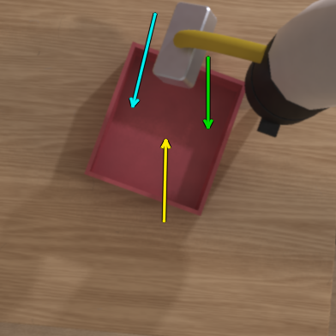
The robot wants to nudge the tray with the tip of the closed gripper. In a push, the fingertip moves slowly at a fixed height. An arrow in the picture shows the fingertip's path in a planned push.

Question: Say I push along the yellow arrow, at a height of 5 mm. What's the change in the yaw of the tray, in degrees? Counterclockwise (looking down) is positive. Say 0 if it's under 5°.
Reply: 0
